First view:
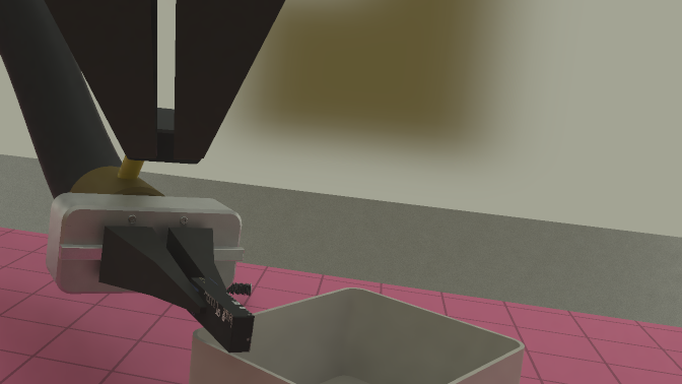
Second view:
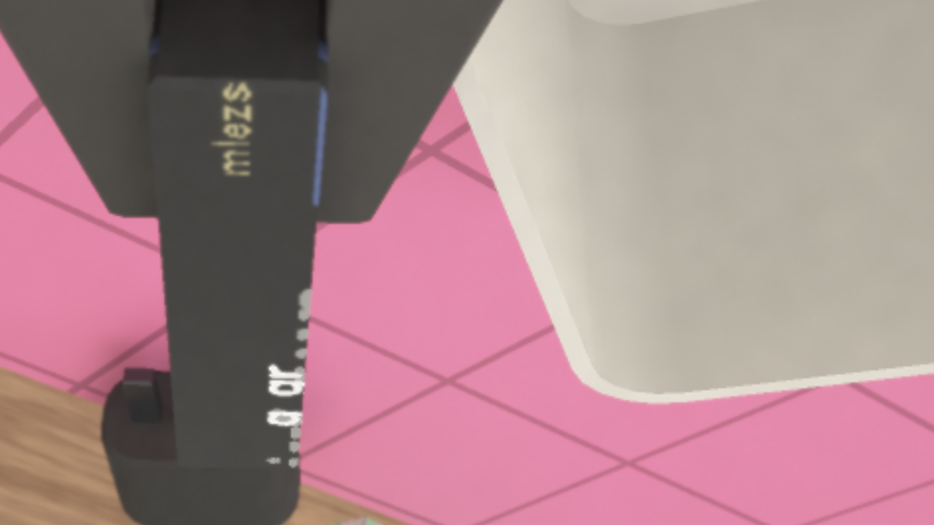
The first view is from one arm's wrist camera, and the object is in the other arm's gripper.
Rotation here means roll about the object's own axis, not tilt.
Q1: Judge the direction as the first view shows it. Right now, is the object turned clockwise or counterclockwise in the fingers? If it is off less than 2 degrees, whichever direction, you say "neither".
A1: neither
